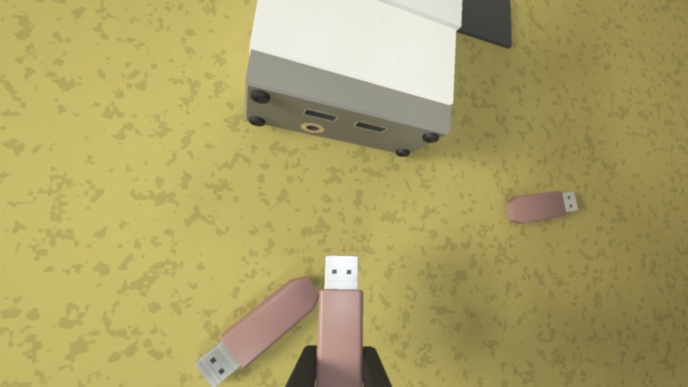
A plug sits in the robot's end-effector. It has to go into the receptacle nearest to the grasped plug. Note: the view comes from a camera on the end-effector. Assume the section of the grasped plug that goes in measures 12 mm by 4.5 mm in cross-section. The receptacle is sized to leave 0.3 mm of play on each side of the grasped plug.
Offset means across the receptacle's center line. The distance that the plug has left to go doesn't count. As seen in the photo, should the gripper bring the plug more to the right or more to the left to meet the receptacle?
It should bring it more to the right.

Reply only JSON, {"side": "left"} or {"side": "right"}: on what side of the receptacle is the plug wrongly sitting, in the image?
{"side": "left"}

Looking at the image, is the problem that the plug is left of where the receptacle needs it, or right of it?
It's left of it.

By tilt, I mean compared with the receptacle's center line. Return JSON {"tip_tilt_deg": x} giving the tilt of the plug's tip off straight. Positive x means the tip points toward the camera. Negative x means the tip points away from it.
{"tip_tilt_deg": -5}

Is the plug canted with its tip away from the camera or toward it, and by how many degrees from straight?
Tip away from the camera, 5°

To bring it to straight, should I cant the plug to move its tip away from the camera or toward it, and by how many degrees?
Tip toward the camera, 5°

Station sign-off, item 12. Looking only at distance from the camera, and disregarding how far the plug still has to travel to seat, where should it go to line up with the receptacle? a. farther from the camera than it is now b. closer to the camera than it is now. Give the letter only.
a

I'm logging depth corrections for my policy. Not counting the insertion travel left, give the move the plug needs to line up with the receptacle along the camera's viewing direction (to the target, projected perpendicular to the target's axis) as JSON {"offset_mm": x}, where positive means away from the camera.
{"offset_mm": 3.4}

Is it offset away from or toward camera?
Toward

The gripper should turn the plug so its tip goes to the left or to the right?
So the tip goes to the right.
